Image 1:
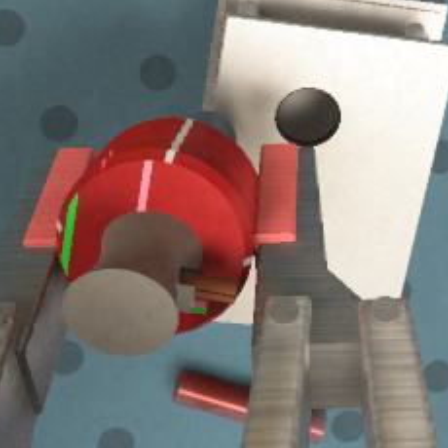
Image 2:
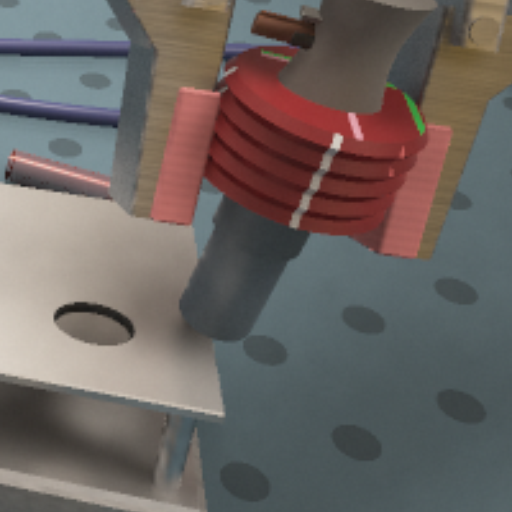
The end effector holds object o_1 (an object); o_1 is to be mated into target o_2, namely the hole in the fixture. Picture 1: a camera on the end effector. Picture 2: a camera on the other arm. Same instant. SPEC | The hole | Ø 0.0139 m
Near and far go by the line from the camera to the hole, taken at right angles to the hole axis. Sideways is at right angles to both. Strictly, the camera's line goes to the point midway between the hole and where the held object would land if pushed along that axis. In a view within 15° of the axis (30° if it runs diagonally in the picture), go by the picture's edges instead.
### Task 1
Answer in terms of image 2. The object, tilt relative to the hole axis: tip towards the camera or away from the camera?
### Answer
away
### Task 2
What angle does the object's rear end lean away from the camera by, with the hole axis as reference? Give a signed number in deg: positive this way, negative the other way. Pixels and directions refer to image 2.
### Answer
-7
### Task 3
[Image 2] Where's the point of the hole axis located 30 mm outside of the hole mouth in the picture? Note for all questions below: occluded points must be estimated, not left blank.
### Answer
[123, 178]
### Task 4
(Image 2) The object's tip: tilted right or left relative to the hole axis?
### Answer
left
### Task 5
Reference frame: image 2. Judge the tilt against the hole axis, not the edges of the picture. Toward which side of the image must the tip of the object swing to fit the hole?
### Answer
Right
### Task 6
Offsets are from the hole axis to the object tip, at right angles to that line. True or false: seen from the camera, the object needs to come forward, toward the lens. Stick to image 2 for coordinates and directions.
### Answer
True
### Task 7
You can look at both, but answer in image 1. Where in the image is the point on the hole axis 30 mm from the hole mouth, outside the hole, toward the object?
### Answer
[318, 192]
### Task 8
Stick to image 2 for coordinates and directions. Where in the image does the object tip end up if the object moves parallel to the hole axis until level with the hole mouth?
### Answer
[211, 323]
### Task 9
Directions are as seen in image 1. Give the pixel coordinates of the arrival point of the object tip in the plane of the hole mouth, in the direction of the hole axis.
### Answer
[206, 136]
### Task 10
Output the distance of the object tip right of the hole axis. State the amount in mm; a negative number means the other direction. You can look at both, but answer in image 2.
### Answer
20.4
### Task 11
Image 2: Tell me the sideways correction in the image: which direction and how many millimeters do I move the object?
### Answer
Left, 20.4 mm
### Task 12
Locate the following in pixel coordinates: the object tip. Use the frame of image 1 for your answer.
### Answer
[206, 139]
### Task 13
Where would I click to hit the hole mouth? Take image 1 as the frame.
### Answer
[308, 117]
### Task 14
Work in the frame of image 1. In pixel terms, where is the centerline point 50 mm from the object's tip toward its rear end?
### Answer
[151, 249]
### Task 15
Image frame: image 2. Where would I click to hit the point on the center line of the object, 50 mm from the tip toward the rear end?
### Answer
[329, 90]
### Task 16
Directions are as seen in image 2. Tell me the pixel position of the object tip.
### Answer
[213, 317]
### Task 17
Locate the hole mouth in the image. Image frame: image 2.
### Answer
[94, 323]
